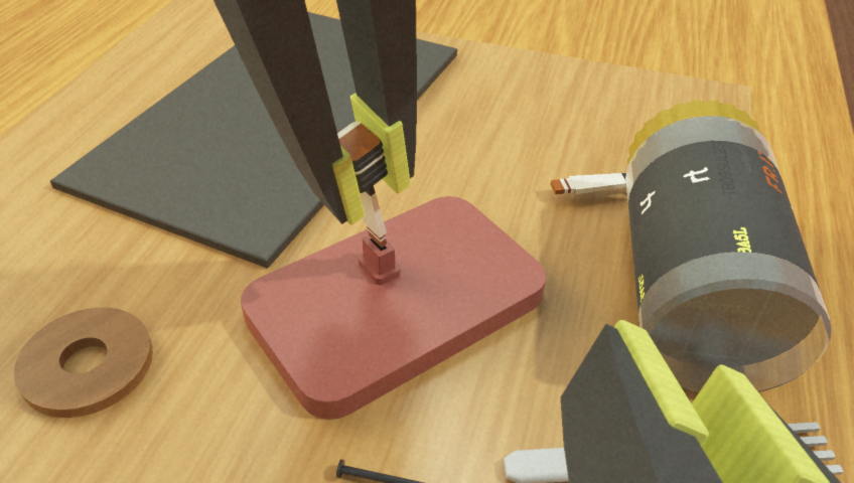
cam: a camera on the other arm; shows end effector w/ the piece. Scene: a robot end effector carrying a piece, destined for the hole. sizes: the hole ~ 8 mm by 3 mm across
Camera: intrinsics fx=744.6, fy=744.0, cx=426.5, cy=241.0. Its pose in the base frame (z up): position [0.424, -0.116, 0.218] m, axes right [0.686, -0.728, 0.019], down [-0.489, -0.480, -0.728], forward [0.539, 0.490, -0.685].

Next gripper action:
Tilt the piece's rear end 6° right and 15° farther from the camera, pivoting on its leading end. Twist it 7° clockwise, as seen from its rear end. Then guide it straight in.
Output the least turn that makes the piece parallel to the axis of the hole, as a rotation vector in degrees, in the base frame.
[-7, 14, 0]
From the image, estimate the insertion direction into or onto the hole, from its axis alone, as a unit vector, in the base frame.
[0.00, 0.00, -1.00]
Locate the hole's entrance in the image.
[378, 243]
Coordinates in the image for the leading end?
[377, 240]
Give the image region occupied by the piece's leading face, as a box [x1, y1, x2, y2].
[369, 232, 386, 248]
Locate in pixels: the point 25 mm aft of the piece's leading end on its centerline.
[369, 202]
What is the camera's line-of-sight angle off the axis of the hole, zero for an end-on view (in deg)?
47
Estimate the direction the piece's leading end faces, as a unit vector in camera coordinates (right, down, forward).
[0.06, 0.52, 0.85]
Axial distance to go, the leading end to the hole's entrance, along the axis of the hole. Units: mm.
1.7 mm
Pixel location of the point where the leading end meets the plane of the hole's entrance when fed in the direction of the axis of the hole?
[378, 243]
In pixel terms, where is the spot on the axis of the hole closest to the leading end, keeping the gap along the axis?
[378, 240]
